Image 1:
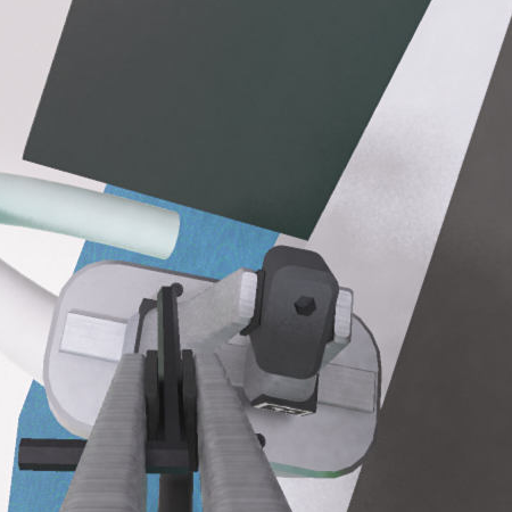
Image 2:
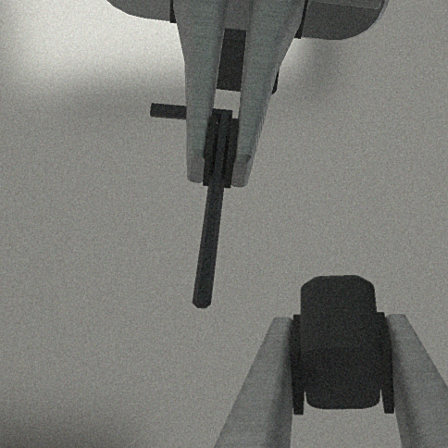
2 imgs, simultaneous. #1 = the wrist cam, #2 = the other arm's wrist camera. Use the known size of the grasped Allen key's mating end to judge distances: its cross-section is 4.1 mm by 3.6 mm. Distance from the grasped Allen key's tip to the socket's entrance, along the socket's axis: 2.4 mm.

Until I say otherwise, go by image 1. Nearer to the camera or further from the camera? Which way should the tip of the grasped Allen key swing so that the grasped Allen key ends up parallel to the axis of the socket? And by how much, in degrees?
0 degrees
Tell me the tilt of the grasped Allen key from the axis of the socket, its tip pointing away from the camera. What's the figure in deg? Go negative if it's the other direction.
0
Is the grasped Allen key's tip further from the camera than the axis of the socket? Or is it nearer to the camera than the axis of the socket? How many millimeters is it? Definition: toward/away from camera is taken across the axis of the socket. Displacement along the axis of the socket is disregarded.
nearer, 11.0 mm
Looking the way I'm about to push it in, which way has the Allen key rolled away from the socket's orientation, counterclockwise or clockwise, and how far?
Counterclockwise, 11°.
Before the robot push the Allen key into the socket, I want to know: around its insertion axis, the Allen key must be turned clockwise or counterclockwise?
Clockwise
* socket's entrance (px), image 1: (305, 306)
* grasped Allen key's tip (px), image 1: (166, 293)
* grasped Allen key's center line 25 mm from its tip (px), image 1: (168, 345)
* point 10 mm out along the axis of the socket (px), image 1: (314, 325)
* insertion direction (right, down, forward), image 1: [0.05, -0.16, 0.99]
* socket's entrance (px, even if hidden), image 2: (340, 316)
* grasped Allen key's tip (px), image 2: (201, 304)
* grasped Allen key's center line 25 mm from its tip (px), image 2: (212, 213)
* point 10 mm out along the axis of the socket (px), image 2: (338, 276)
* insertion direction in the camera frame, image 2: [-0.02, 0.68, -0.74]
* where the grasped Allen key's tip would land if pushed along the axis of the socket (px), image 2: (200, 314)
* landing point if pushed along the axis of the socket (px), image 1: (166, 289)
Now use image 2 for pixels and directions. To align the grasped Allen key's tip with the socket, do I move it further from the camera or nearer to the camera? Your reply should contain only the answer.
nearer
